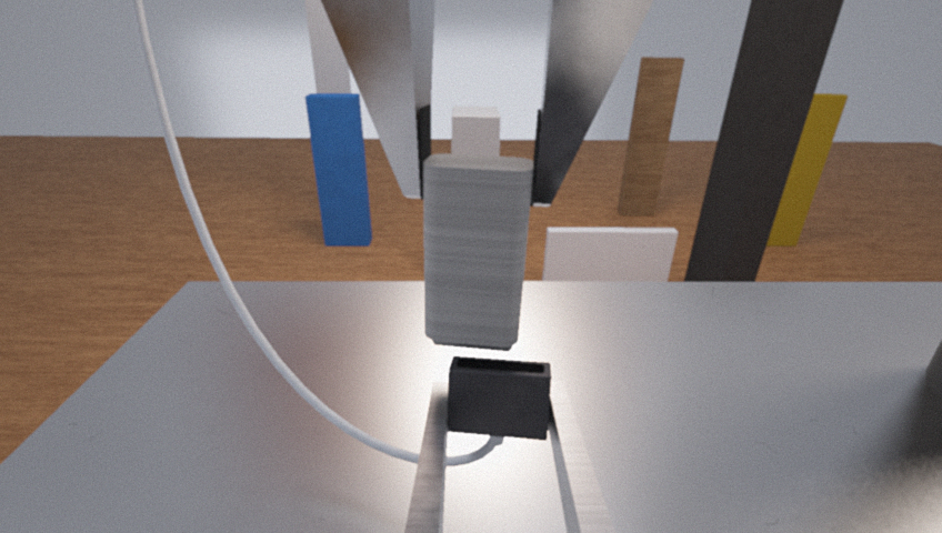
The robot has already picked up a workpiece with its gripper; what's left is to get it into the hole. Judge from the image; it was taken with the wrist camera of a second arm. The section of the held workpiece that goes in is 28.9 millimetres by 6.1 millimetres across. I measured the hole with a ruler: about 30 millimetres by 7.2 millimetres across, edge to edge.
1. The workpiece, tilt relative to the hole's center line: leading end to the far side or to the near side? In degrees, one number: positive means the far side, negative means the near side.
8

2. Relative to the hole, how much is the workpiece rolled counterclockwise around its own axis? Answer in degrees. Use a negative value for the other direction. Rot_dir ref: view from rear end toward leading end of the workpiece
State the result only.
0

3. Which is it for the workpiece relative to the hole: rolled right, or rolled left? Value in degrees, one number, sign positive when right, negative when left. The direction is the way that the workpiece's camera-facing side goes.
0

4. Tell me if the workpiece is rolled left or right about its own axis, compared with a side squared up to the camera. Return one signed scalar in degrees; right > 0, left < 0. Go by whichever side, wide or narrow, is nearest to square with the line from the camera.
-5

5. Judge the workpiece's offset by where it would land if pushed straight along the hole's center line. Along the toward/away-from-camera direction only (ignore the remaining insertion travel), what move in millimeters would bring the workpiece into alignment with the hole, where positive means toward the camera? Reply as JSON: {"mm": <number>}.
{"mm": 9.4}

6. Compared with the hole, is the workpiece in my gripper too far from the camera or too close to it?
It's too far from the camera.

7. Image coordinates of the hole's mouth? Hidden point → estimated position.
[500, 365]

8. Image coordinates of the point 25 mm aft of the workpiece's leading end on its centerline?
[474, 280]

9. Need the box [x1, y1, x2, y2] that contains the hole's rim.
[456, 358, 544, 373]

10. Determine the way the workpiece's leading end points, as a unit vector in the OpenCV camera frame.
[-0.03, 0.92, 0.40]

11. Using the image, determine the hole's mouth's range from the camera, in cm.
16.9 cm

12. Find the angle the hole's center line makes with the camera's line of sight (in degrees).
63

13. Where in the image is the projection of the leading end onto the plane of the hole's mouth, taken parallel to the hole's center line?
[472, 352]
